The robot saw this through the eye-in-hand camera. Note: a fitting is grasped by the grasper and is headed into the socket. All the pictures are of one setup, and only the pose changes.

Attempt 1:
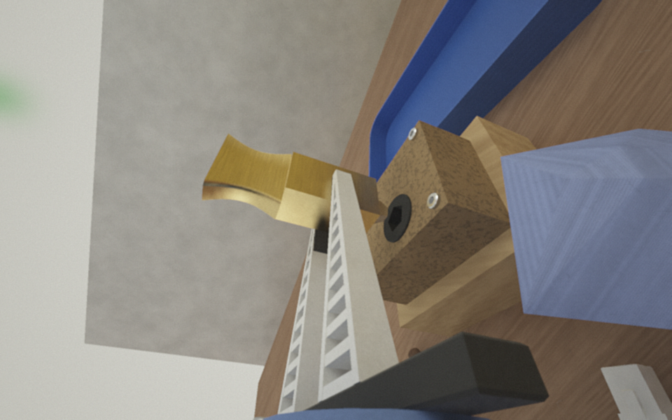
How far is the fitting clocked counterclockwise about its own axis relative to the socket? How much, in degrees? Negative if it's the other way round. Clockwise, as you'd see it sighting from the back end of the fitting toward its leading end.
0.0
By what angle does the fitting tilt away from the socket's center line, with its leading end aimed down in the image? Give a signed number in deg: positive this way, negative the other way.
0.0
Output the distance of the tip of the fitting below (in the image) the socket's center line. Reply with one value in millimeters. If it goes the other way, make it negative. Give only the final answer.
0.0
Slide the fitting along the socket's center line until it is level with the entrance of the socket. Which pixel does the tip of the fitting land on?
[395, 217]

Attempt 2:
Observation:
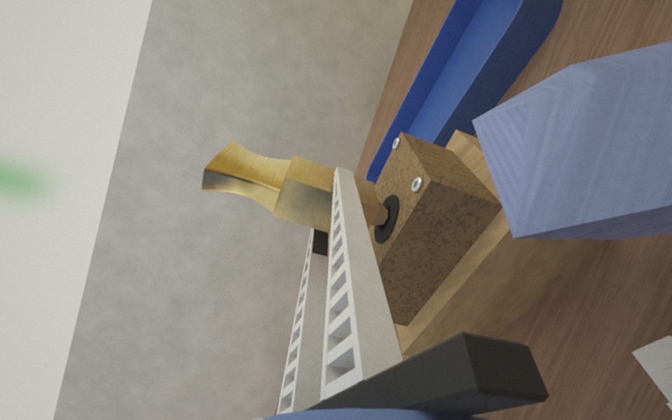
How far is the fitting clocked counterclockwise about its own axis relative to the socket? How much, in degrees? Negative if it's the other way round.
0.0
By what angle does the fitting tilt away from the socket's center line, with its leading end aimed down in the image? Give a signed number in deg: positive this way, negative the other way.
0.3
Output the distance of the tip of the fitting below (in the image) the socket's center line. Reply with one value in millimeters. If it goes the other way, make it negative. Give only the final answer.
-0.7
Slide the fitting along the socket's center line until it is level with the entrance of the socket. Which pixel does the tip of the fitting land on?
[385, 217]

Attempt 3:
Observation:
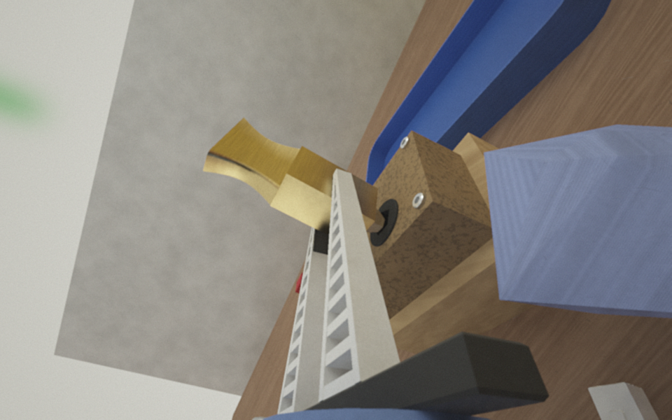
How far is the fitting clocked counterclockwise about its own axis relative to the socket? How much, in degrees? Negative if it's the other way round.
-1.8
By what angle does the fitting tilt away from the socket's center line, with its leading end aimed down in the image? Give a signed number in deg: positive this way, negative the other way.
5.7
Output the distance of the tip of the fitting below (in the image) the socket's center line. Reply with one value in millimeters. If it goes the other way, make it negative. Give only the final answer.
1.8
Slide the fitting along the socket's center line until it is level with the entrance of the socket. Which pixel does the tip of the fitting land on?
[381, 225]

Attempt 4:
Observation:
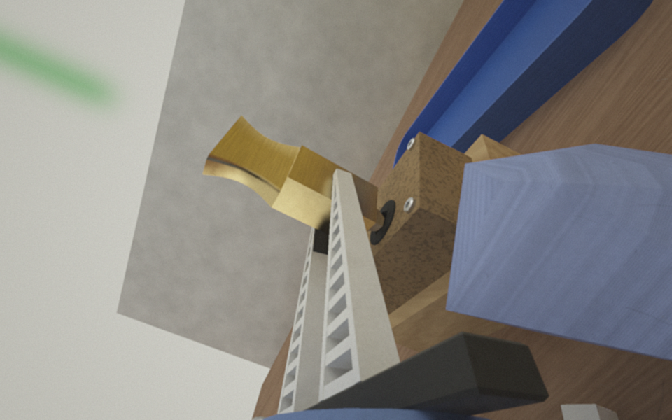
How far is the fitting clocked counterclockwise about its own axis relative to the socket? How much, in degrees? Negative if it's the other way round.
0.9
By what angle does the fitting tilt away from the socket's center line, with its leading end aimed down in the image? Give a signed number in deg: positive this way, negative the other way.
3.0
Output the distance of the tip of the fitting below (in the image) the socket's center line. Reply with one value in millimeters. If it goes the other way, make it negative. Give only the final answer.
1.1
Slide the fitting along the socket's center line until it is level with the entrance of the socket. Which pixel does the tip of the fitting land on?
[382, 224]

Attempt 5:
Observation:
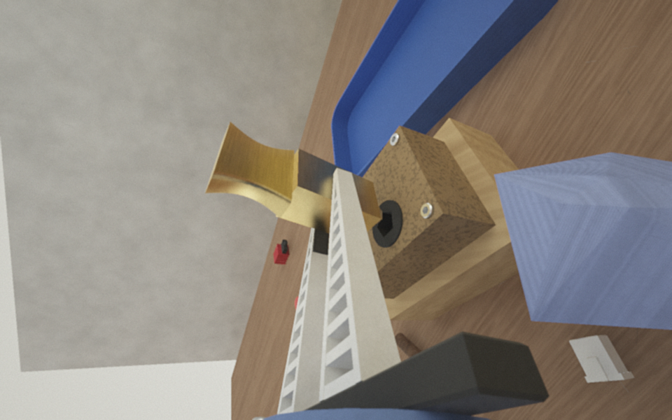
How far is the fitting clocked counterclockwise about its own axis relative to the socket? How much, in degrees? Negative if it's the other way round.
0.0
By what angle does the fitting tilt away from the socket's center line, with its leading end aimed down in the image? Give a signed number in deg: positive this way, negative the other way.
8.9
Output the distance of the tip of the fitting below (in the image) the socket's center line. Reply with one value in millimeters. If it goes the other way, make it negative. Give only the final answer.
-2.3
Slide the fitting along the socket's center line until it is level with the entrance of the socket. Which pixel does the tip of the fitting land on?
[385, 218]

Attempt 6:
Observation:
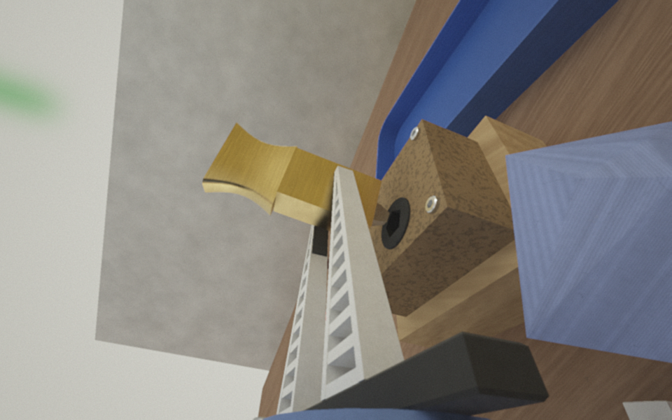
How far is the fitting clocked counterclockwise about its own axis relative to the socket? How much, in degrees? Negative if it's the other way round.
-18.2
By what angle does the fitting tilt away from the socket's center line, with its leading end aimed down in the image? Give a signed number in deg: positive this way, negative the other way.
2.7
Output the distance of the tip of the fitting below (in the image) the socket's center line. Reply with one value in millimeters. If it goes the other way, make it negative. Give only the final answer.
-1.0
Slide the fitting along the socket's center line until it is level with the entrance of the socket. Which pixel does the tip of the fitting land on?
[390, 219]

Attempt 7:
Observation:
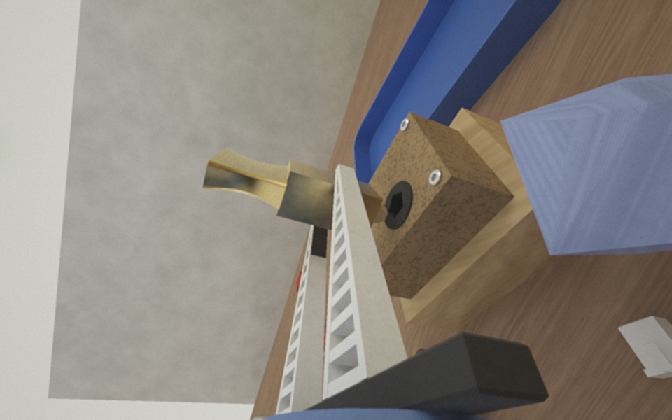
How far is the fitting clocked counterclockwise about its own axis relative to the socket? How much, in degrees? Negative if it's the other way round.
20.4
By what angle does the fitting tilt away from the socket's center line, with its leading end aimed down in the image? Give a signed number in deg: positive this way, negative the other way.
1.7
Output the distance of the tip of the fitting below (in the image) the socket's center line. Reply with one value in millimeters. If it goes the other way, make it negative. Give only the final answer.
6.2
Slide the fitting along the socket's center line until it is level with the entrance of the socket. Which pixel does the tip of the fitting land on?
[392, 217]

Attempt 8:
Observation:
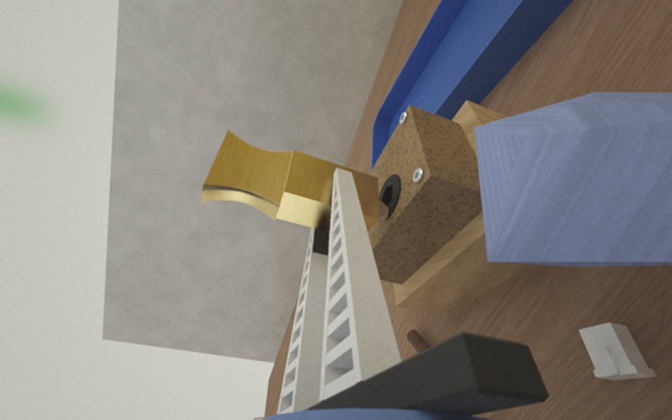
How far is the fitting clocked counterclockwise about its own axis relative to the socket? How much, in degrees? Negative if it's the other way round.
-7.9
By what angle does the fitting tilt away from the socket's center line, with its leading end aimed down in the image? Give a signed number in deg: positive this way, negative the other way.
0.8
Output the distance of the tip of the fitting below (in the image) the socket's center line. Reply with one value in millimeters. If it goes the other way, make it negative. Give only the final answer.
8.2
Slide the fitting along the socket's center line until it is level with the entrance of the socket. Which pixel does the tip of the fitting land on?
[389, 214]
